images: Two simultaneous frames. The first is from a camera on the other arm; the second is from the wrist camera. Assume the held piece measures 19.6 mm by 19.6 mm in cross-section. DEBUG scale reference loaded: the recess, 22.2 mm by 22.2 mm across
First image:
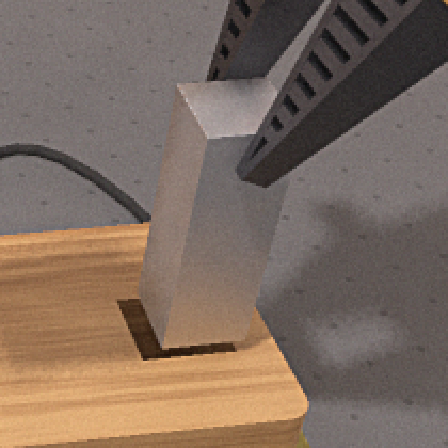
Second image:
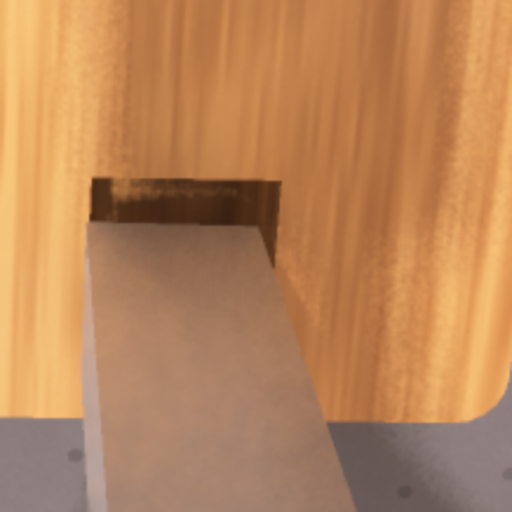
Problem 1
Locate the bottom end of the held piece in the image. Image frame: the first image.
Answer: x=190, y=316

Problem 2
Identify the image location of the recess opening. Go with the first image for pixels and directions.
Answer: x=175, y=325

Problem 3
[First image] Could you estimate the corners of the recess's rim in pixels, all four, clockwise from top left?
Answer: x=116, y=300, x=205, y=292, x=236, y=351, x=142, y=360

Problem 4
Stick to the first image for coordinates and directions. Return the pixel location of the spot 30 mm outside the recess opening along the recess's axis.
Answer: x=195, y=219

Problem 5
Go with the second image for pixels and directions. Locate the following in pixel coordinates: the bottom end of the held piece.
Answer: x=167, y=300

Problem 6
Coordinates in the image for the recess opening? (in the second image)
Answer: x=181, y=264

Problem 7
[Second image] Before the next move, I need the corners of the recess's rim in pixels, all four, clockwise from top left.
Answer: x=91, y=177, x=281, y=180, x=267, y=349, x=83, y=346

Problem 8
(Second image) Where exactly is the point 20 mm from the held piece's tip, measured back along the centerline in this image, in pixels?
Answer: x=187, y=406

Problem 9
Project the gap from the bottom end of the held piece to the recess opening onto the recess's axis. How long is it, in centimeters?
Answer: 0.39 cm

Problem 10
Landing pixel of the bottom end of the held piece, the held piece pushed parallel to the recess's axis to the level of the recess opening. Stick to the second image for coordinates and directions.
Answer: x=163, y=282

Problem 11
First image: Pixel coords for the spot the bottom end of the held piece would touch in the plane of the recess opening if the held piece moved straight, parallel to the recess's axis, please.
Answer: x=187, y=329

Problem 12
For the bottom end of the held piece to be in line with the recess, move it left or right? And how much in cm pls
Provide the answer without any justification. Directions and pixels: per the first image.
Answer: 0.30 cm left

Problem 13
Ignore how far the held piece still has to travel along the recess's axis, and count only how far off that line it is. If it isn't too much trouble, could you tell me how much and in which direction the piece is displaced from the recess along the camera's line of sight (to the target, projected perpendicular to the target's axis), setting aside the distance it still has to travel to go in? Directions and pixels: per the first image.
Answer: 0.8 mm toward the camera

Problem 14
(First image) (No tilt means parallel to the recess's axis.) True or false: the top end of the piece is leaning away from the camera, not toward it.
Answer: False

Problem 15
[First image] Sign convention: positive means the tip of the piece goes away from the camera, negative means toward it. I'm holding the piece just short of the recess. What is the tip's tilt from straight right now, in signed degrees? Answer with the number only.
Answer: 2

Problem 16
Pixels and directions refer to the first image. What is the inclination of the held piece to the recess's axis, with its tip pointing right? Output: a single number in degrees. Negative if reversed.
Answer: -1

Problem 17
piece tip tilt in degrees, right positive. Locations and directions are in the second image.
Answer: 2
